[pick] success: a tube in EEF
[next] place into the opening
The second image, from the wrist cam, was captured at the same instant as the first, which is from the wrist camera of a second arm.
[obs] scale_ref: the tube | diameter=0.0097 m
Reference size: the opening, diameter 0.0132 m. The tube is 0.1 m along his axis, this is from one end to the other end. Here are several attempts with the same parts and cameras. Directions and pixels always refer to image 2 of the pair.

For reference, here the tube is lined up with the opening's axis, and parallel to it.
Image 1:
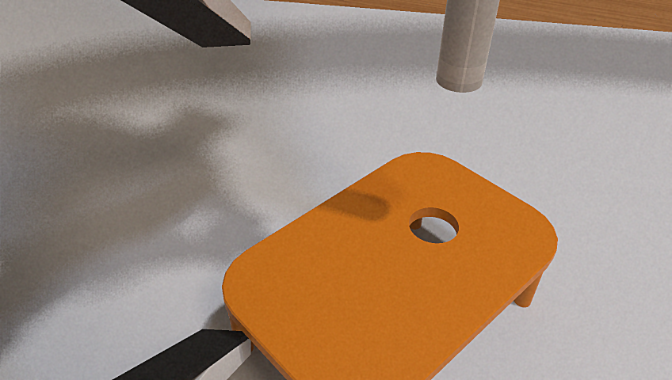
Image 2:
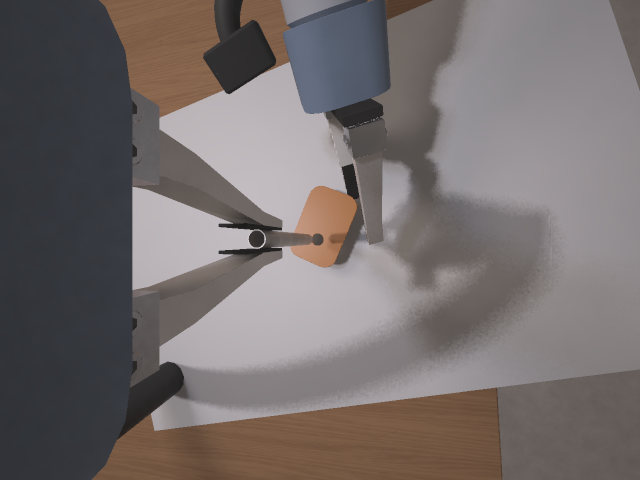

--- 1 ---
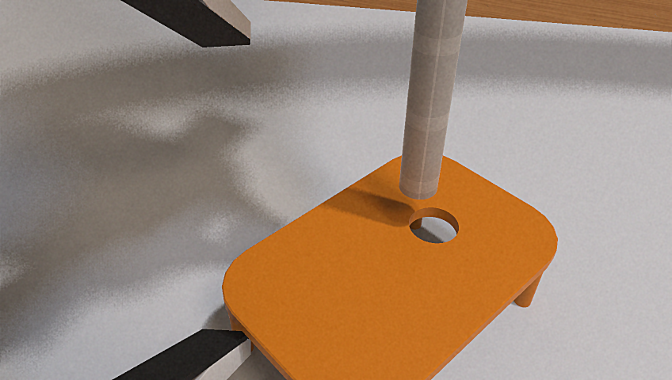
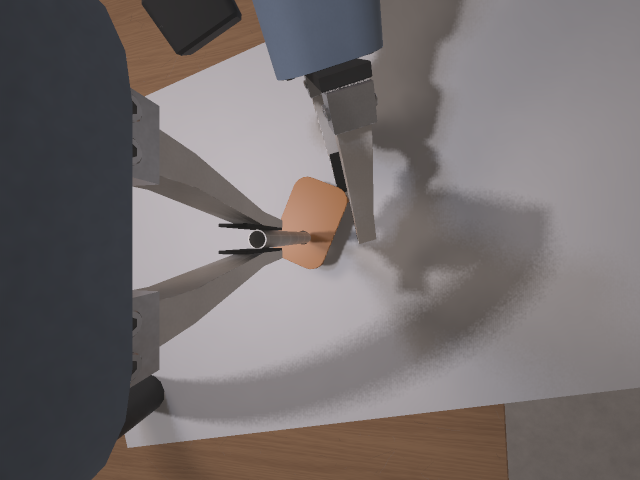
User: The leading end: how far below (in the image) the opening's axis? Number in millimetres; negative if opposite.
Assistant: 0.0
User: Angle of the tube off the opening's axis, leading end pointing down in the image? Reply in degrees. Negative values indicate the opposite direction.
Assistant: -1
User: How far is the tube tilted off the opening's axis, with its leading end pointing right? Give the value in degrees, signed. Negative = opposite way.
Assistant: -1
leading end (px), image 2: (305,237)
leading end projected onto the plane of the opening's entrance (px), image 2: (308,237)
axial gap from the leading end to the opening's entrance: 11.5 mm

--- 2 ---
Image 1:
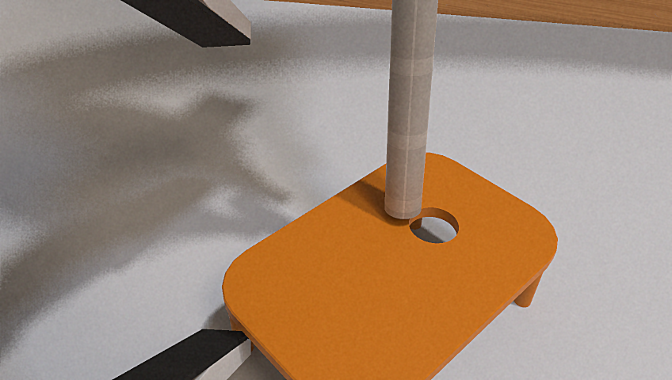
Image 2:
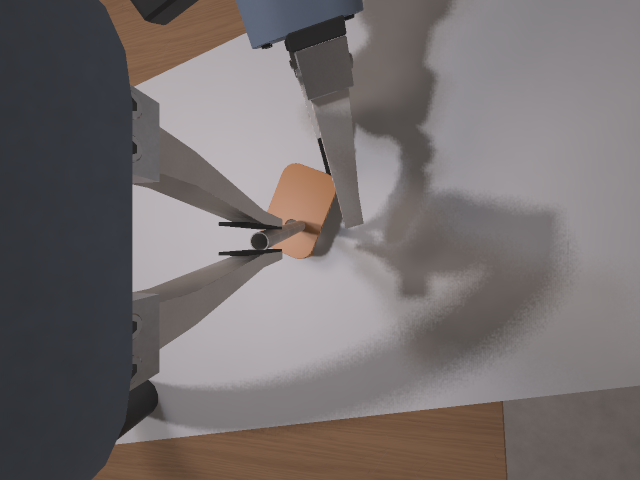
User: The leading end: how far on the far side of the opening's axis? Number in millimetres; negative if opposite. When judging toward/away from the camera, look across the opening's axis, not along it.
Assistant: -8.7
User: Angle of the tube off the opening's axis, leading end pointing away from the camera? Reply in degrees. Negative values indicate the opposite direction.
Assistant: 6
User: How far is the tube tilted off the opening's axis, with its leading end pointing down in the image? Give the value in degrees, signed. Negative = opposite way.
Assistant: -7
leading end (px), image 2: (299,225)
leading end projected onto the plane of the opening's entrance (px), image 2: (300,226)
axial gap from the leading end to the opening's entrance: 2.5 mm

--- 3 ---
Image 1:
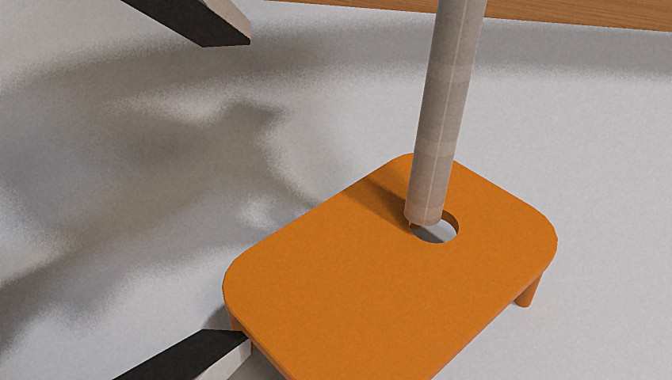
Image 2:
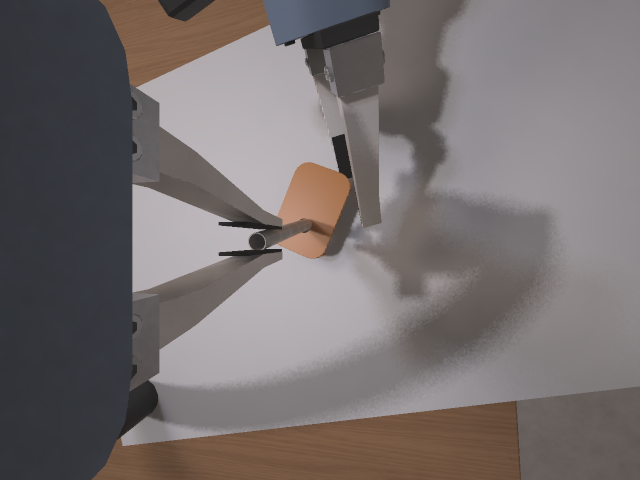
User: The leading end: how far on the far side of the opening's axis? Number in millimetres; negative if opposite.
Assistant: -2.9
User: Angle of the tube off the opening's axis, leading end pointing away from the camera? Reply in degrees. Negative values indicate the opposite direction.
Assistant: 2
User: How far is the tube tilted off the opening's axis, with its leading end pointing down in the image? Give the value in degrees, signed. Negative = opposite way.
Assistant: -8
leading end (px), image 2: (306,224)
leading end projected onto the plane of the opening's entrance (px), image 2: (307,224)
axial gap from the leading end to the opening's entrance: 3.5 mm

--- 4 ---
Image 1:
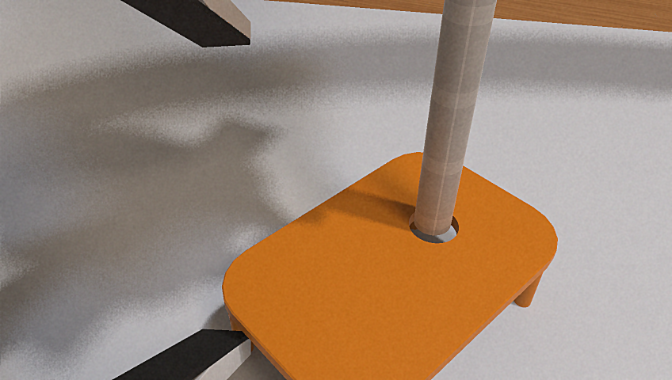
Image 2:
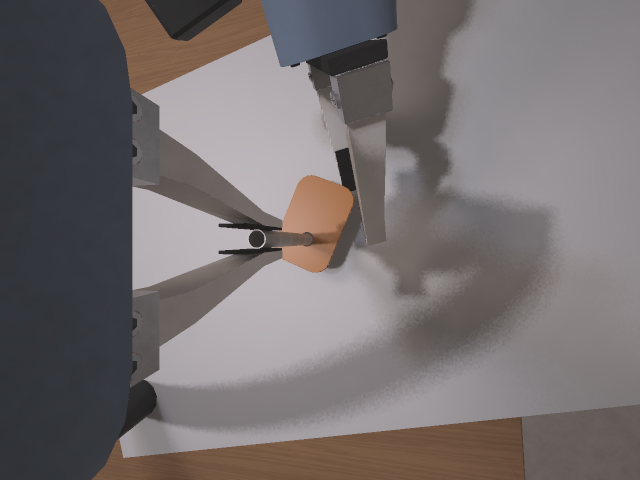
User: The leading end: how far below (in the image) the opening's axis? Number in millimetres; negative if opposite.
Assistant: 0.2
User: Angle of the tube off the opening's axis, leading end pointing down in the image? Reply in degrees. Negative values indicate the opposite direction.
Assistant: 0
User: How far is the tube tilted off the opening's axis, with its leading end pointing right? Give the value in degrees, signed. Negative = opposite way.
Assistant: 0
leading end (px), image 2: (307,239)
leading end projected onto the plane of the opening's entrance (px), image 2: (307,239)
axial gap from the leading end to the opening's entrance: 0.7 mm
